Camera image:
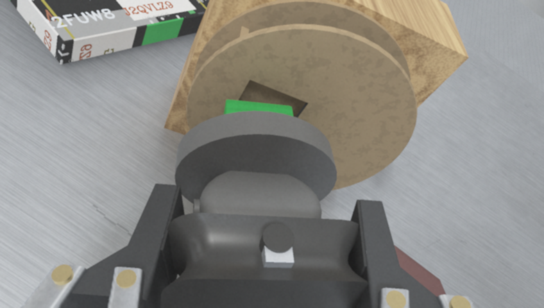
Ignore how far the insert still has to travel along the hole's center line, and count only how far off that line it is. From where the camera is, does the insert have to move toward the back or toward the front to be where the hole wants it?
back
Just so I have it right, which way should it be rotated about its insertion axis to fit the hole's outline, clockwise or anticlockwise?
Clockwise
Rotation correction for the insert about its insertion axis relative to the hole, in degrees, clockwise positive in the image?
+13
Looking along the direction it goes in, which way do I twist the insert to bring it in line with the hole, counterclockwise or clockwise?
Twist it 13° clockwise.
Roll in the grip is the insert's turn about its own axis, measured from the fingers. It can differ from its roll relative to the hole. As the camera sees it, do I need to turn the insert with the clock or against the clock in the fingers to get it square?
against
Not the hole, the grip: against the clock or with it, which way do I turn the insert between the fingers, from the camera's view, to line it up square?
against
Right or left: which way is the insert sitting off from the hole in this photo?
left
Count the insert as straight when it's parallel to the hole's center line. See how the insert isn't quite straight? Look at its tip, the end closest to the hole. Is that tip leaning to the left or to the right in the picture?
Left
